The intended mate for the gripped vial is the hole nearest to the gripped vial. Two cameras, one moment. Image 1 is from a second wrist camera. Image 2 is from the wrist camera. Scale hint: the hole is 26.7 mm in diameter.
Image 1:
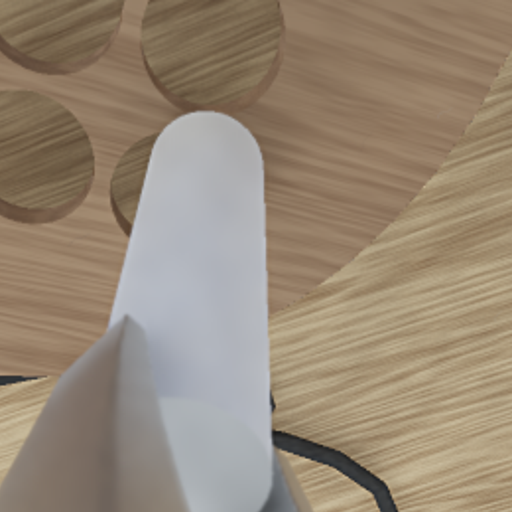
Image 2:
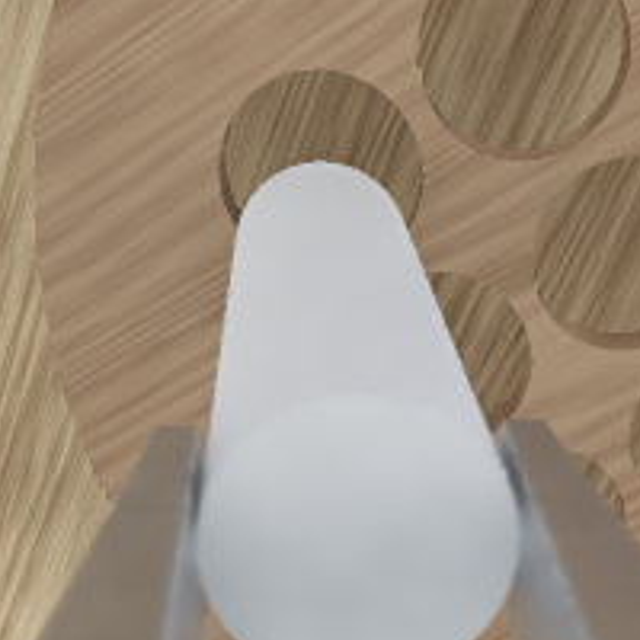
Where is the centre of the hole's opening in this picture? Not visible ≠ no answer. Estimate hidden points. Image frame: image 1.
[174, 196]
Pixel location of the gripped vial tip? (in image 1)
[206, 168]
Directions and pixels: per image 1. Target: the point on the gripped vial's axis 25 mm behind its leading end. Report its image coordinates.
[201, 223]
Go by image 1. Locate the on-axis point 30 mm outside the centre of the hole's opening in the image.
[180, 269]
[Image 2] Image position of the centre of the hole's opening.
[321, 177]
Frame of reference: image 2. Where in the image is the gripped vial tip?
[322, 249]
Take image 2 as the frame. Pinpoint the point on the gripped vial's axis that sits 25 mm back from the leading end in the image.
[328, 298]
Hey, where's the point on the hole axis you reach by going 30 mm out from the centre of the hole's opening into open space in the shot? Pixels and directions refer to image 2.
[304, 242]
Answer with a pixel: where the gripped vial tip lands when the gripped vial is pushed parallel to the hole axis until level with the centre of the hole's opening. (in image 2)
[322, 246]
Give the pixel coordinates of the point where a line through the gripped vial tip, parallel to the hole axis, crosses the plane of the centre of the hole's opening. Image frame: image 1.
[206, 166]
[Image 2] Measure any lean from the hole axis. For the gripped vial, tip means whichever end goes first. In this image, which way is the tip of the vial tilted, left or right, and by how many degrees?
Left, 4 degrees
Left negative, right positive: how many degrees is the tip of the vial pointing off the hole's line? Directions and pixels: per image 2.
-4°
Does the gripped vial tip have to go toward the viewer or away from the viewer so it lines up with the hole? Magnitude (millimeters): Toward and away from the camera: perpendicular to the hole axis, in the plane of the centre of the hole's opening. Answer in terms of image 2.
8.8 mm toward
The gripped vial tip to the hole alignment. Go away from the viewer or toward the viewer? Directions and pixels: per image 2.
Toward
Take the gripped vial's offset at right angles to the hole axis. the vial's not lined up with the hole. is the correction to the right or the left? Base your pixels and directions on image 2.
to the left
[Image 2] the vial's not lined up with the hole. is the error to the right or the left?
to the right
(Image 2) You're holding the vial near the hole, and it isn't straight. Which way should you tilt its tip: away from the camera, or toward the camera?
toward
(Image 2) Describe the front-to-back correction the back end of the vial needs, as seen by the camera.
Leaning away from the camera
